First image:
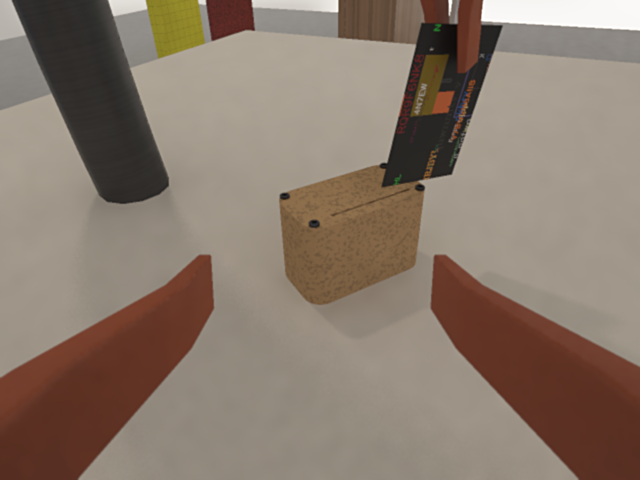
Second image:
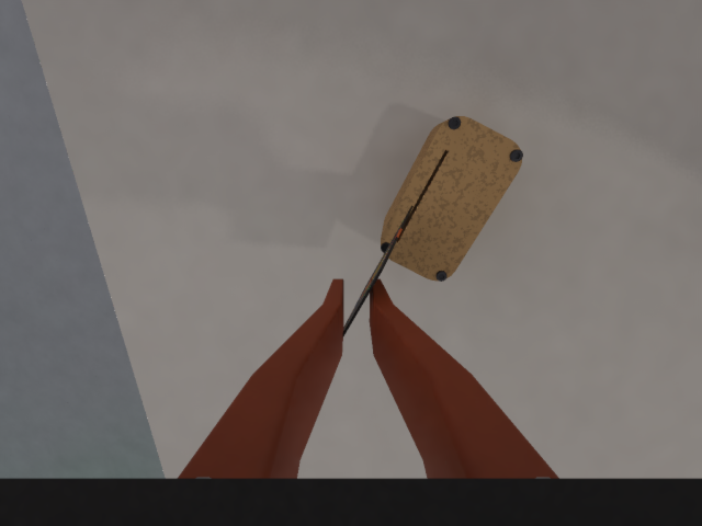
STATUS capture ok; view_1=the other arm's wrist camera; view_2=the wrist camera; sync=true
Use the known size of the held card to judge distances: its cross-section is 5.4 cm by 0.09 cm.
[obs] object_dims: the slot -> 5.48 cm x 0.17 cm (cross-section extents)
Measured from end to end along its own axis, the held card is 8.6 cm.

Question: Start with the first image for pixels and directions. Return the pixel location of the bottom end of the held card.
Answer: (418, 180)
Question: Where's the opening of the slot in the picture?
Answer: (372, 201)
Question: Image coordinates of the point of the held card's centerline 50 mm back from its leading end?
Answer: (442, 97)
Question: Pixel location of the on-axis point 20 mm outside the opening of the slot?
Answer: (373, 169)
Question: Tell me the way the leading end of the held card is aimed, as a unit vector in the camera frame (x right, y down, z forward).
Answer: [-0.13, 0.81, 0.58]
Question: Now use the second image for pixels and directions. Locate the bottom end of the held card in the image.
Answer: (388, 248)
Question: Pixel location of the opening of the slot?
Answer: (420, 198)
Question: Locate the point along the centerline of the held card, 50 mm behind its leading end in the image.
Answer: (368, 286)
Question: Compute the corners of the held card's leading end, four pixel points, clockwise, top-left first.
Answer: (410, 207), (412, 208), (368, 284), (366, 283)
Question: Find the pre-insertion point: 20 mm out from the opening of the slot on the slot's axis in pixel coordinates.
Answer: (422, 204)
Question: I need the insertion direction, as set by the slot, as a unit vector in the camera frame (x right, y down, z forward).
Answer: [0.12, -0.30, 0.95]
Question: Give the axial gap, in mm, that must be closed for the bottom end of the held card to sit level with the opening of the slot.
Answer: 5.6 mm
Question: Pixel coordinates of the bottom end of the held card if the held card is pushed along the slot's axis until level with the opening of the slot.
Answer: (388, 245)
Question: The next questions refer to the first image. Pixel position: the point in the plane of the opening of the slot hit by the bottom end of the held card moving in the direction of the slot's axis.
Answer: (417, 189)
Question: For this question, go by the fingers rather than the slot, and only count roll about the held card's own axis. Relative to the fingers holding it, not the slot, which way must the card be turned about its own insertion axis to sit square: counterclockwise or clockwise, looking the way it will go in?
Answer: Counterclockwise
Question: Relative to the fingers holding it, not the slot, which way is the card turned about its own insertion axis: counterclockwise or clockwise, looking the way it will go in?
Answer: Clockwise
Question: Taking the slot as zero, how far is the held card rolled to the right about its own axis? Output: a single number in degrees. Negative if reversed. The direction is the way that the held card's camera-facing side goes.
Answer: -1
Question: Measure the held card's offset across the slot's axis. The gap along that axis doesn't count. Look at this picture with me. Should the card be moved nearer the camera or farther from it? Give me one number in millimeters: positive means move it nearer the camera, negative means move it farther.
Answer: +17.8 mm
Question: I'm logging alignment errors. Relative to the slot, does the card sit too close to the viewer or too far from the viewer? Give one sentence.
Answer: It sits too far from the viewer.
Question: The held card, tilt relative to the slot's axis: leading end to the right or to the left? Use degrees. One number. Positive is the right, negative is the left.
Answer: -9
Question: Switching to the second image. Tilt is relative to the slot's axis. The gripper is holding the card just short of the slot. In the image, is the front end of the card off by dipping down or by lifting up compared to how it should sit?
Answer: up
